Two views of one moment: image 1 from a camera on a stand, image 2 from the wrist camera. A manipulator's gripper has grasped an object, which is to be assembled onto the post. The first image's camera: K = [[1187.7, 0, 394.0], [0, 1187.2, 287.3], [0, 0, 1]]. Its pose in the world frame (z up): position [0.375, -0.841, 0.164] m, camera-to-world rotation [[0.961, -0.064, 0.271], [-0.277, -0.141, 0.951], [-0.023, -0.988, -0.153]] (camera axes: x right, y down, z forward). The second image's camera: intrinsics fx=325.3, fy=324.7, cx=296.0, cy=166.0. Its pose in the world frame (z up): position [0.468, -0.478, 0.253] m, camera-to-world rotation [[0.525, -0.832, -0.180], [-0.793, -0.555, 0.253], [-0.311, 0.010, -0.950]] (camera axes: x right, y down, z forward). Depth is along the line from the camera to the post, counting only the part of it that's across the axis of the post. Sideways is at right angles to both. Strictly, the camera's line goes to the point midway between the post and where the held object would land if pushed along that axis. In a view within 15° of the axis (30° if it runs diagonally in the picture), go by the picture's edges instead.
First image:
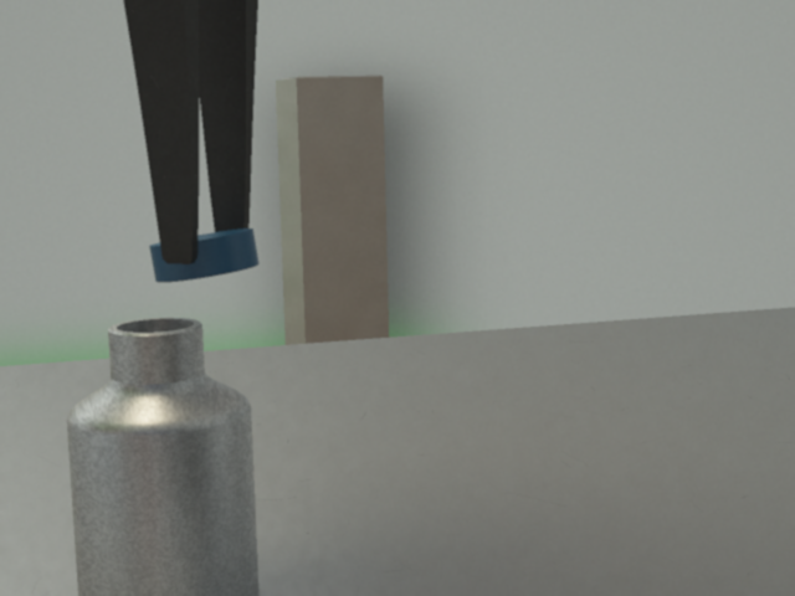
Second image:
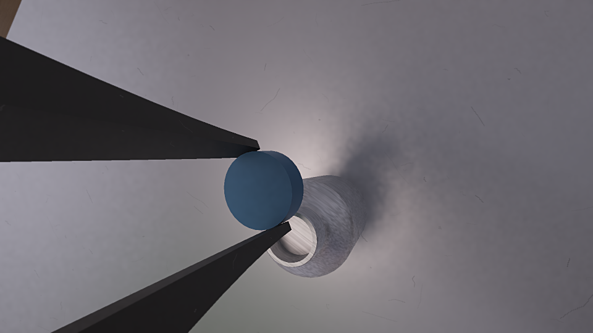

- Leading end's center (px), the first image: (207, 272)
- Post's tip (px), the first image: (155, 325)
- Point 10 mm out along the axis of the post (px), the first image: (153, 295)
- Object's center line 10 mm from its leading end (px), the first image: (202, 244)
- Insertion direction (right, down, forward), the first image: [0.02, 0.99, 0.15]
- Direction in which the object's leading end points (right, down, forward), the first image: [0.15, 0.98, 0.12]
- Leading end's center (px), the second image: (270, 187)
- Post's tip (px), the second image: (289, 238)
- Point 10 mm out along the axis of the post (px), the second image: (282, 243)
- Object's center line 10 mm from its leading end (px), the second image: (259, 190)
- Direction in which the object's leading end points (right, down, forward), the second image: [0.42, -0.07, 0.90]
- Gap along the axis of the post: 13.5 mm
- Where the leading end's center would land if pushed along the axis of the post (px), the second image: (280, 185)
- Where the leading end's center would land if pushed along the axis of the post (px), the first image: (209, 311)
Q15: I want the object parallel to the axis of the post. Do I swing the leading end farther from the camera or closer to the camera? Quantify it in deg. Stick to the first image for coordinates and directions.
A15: 3° farther
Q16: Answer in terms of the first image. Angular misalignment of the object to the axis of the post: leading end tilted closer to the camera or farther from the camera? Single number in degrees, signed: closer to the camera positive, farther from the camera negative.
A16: 3
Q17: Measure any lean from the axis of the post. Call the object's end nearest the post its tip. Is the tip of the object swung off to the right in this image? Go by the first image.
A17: Yes.
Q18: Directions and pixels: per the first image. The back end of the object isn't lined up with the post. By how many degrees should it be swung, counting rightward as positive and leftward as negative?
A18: +7°
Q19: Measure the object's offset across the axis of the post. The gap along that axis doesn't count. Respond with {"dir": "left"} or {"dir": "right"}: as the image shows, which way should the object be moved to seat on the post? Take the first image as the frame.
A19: {"dir": "left"}
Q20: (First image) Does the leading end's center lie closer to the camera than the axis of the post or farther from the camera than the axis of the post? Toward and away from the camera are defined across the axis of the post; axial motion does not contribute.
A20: Farther
